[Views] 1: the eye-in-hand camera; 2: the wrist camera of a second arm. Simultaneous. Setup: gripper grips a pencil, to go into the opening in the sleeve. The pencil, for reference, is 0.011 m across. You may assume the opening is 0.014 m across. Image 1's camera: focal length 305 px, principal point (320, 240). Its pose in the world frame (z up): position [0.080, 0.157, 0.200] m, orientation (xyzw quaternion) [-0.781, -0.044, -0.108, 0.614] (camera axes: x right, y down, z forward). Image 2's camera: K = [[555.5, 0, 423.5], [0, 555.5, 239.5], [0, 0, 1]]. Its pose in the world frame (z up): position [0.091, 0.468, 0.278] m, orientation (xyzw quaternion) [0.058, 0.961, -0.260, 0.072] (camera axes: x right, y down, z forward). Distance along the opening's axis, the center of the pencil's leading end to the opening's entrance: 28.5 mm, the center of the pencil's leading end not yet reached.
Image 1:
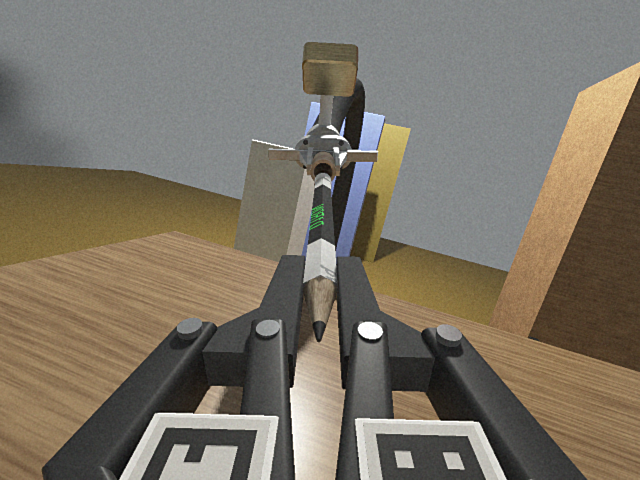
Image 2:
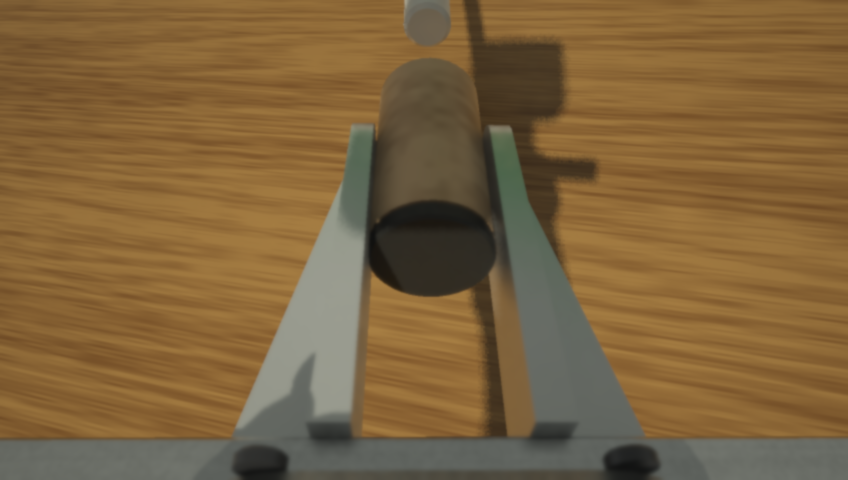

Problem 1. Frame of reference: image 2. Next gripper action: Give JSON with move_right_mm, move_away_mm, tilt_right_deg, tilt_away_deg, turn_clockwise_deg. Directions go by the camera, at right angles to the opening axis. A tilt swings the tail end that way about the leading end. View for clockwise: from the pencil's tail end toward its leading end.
{"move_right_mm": 0.0, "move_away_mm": 0.6, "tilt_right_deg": 0, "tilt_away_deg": 0, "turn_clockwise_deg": 0}
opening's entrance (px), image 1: (323, 172)
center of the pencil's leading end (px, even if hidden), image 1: (322, 180)
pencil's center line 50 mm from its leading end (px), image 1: (322, 204)
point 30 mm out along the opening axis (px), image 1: (322, 182)
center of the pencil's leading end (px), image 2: (427, 27)
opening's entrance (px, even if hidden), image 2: (428, 101)
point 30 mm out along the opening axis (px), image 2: (427, 26)
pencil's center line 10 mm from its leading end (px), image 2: (427, 7)
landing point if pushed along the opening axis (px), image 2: (428, 99)
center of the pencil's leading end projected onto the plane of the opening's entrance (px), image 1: (323, 171)
